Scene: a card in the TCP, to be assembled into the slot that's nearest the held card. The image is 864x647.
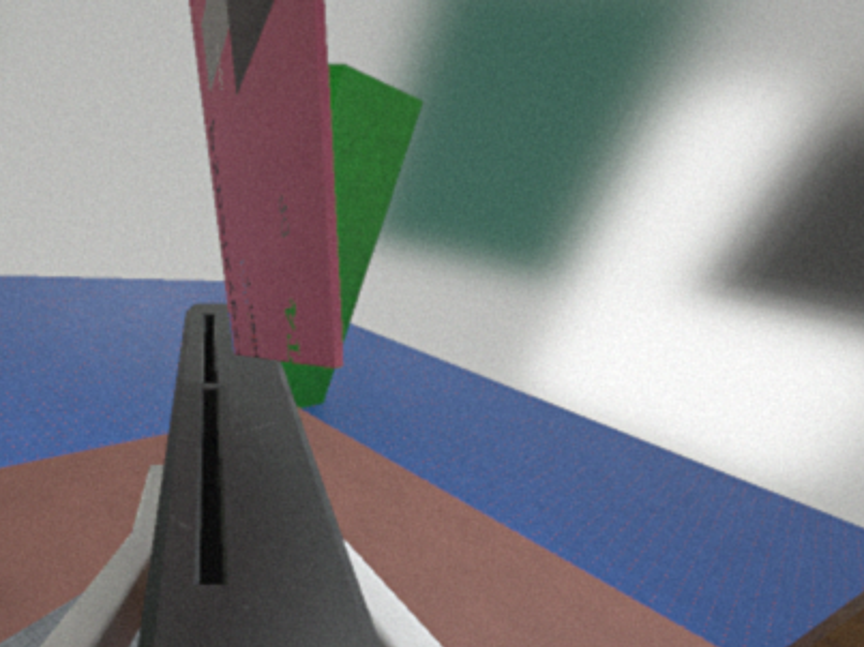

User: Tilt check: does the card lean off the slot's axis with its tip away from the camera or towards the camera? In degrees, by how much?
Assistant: 15° towards

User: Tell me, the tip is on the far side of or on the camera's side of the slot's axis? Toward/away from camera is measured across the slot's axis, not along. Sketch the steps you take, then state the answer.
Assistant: Tip at [269, 359], slot at [210, 456]
Gap along the axis ≈ 13.7 mm
Pushed straight in, it lands at [263, 440]
Its miss has a component of 17.4 px away from the camera
Scale that way ≈ 2.99 px/mm
Offset = 17.4 / 2.99 = 5.8 mm
=> far side

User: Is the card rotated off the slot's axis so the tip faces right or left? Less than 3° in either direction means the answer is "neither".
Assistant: right

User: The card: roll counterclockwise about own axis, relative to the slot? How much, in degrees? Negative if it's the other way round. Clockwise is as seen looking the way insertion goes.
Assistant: 9

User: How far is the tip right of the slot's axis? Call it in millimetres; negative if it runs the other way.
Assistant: 8.5

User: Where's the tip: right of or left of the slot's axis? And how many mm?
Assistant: 8.5 mm right

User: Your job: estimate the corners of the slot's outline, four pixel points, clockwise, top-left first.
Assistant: [202, 388], [216, 388], [224, 581], [198, 581]

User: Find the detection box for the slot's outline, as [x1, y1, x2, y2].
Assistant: [198, 388, 224, 581]

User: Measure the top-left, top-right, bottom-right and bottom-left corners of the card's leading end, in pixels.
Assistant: [235, 355], [239, 354], [338, 366], [329, 368]

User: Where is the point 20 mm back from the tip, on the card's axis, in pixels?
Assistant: [253, 205]

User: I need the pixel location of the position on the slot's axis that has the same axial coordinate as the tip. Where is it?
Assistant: [210, 371]

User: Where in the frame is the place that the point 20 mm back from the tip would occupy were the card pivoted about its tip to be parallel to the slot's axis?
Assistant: [281, 199]
